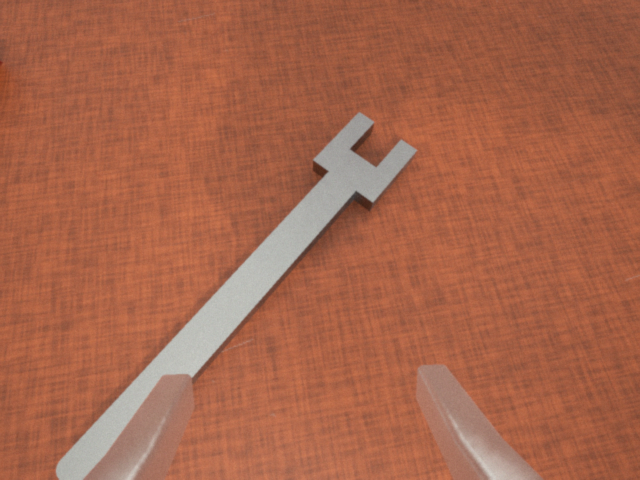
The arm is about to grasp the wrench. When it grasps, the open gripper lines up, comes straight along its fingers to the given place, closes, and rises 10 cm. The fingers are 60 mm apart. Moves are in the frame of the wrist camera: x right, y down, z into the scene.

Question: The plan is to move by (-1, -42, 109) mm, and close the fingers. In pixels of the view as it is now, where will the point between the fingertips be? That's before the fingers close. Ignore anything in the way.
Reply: (311, 236)

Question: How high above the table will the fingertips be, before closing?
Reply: 9 mm

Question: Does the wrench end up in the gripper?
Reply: No.

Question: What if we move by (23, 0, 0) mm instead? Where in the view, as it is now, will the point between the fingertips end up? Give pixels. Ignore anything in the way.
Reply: (392, 388)

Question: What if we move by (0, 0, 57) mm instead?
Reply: (311, 335)

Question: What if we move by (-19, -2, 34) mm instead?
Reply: (255, 346)

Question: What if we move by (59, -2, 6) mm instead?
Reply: (513, 373)
